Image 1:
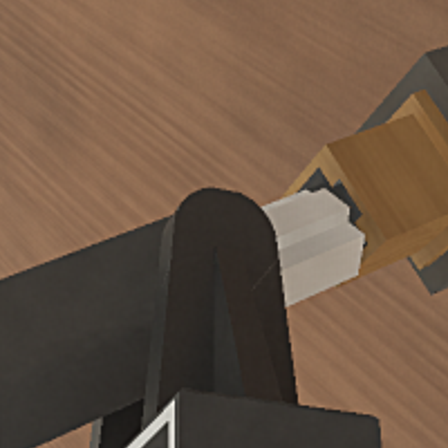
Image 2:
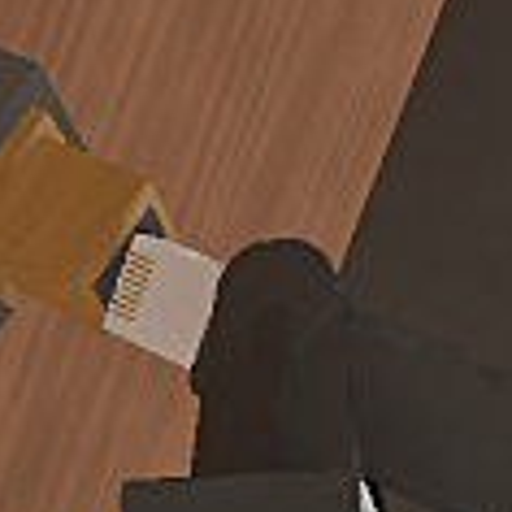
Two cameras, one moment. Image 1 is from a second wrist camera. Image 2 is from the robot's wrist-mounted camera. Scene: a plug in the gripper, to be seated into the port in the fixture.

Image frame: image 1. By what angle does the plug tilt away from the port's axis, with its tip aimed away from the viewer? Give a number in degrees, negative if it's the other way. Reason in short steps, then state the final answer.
If it were straight, the plug would be seen about 53° from end-on
It's seen about 55° from end-on
Its tail end leans 55 - 53 = 2° away from the viewer, so its tip points toward the viewer
Final answer: -2
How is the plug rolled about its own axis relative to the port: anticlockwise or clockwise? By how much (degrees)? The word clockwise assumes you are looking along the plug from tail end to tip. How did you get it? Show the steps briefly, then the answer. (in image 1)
Across its tip, its midline runs from [305, 208] to [362, 254]
Matched to the port, that would run from [310, 194] to [356, 268]
So it's rolled about 28° anticlockwise
Final answer: 28° anticlockwise
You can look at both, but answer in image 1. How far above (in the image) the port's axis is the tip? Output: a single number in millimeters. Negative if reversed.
-1.7
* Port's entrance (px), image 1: [330, 218]
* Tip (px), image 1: [333, 231]
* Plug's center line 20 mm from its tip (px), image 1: [209, 282]
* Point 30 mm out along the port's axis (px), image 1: [144, 291]
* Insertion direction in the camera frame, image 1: [0.82, -0.30, 0.49]
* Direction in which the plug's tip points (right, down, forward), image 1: [0.83, -0.32, 0.45]
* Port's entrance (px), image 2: [131, 261]
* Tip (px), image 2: [133, 282]
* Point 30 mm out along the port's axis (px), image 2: [348, 362]
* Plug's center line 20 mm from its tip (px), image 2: [272, 345]
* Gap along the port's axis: 1.4 mm
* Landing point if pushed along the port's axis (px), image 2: [123, 277]
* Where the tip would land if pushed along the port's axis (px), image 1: [341, 227]
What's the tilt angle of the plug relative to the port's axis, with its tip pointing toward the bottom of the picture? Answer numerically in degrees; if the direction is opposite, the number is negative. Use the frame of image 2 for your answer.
1
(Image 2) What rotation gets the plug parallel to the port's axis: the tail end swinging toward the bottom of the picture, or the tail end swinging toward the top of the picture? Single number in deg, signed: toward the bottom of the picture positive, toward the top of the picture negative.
1
